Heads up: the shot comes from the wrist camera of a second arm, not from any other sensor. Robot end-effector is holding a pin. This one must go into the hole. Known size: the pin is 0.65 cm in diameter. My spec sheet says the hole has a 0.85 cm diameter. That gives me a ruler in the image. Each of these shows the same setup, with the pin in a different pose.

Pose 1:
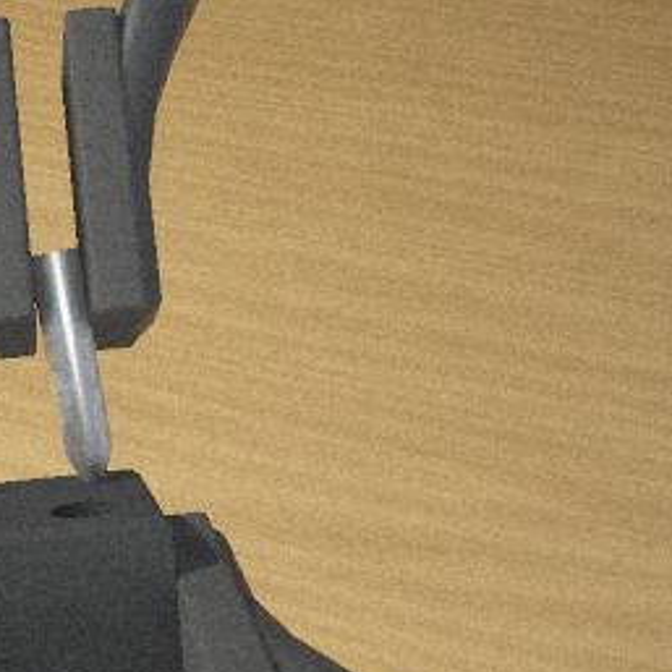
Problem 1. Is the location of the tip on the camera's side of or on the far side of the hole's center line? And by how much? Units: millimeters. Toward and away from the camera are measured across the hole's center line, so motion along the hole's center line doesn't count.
Far side, 15.3 mm
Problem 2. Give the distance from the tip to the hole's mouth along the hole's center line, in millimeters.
0.5 mm

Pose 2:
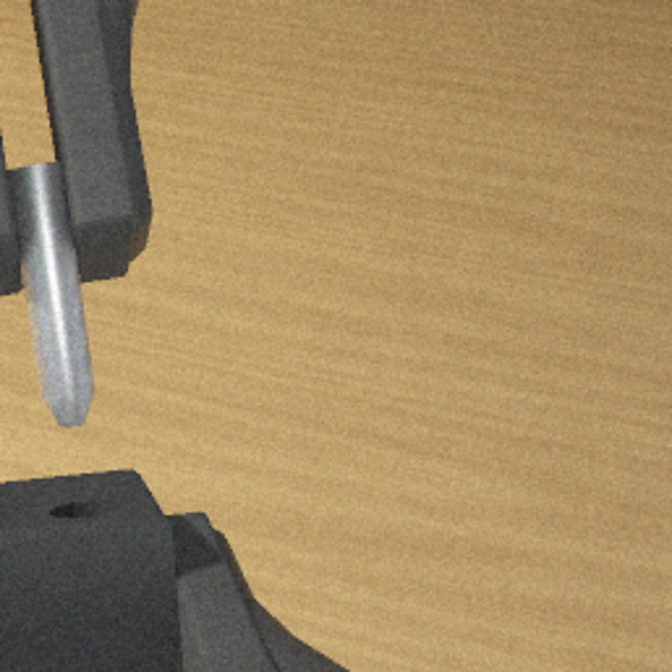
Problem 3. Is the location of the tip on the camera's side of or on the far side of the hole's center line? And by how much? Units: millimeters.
Far side, 0.3 mm
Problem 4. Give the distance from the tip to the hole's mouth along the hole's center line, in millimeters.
10.2 mm

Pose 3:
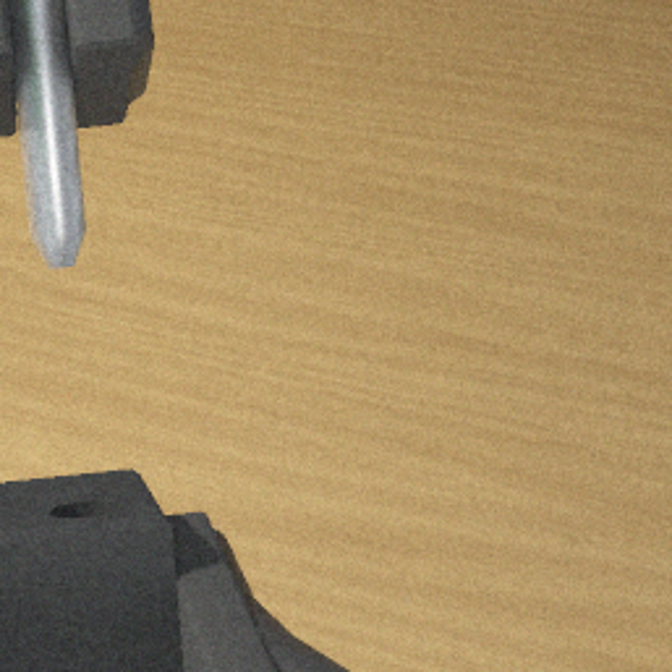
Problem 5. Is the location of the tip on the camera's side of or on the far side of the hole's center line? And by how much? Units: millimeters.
Camera's side, 0.1 mm
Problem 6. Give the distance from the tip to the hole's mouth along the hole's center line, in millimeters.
28.5 mm

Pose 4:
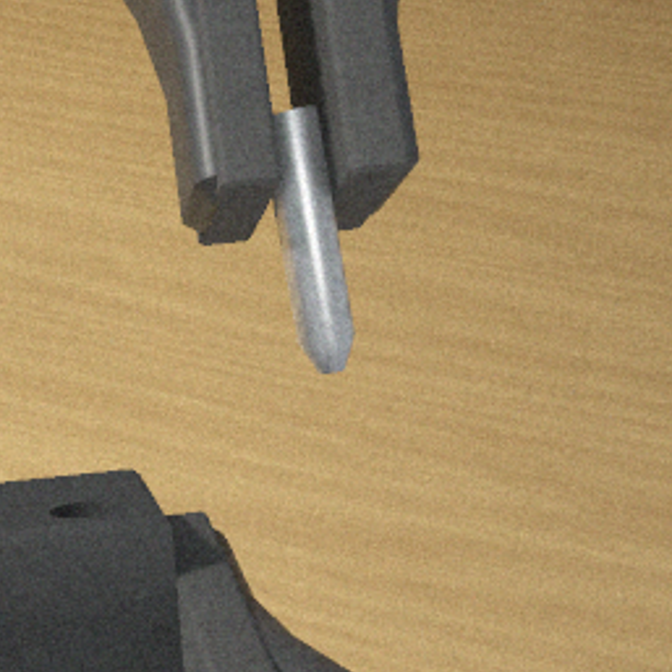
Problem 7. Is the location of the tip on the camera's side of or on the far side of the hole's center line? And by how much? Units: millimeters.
Far side, 6.2 mm
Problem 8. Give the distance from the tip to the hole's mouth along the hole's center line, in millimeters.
13.1 mm
